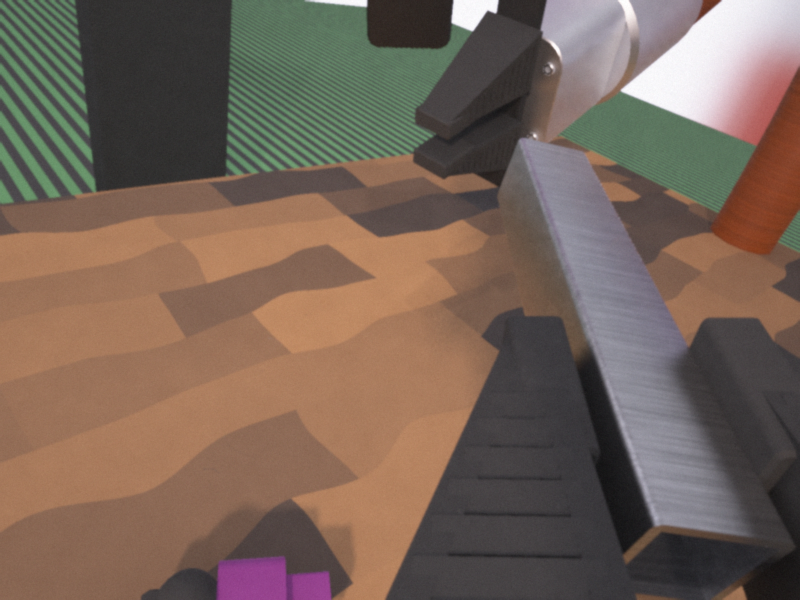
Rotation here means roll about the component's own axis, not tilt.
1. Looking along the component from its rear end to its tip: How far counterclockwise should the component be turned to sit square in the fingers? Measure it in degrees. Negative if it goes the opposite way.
14
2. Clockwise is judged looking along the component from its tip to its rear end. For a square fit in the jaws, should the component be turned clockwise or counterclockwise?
clockwise
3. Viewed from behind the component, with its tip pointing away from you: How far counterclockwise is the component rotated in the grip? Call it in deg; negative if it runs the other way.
-14
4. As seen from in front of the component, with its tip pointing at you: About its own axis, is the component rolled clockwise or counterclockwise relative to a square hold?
counterclockwise
